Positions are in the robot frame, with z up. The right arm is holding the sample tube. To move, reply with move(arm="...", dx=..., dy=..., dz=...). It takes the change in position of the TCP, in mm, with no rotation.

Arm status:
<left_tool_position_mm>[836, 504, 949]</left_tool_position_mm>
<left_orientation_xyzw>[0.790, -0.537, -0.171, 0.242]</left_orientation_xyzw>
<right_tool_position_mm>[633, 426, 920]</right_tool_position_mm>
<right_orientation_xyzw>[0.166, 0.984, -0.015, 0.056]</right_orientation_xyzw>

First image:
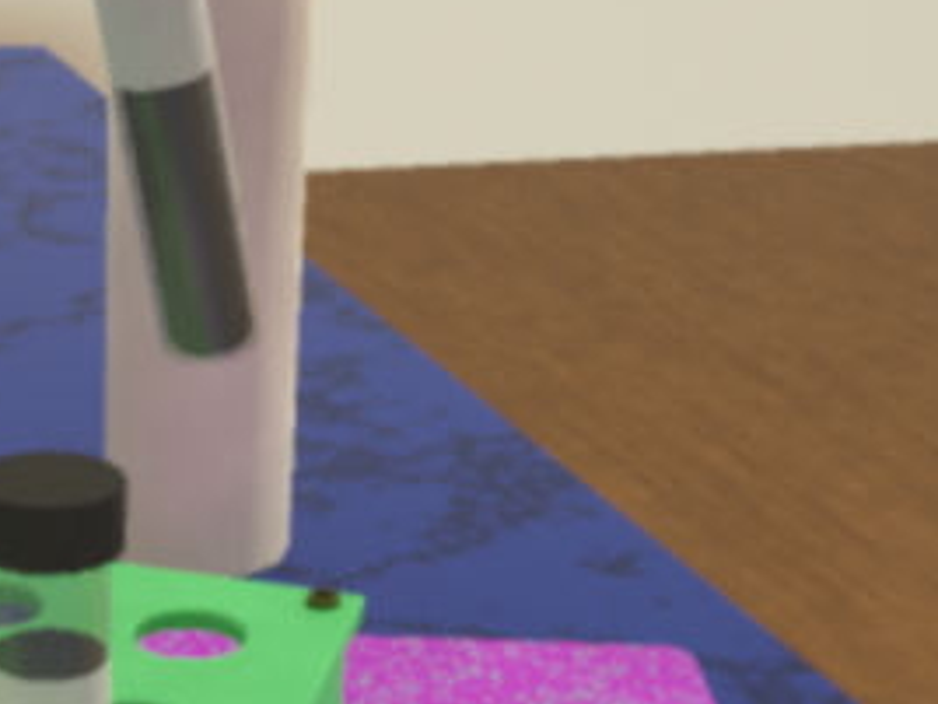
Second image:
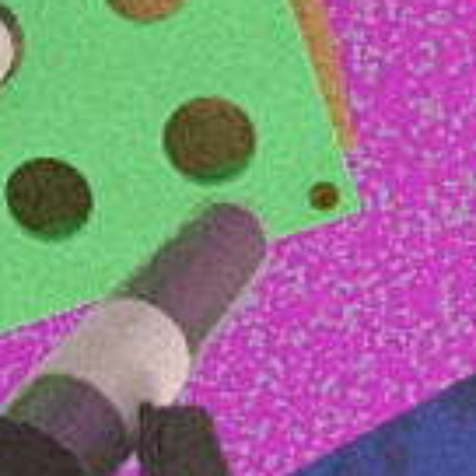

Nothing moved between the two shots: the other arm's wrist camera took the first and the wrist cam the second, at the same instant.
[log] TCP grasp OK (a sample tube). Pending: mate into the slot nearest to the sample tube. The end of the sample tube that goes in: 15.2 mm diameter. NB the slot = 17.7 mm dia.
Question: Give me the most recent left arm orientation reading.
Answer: [0.790, -0.537, -0.171, 0.242]
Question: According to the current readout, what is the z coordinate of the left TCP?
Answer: 949
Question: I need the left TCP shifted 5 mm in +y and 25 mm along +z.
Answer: move(arm="left", dx=0, dy=5, dz=25)
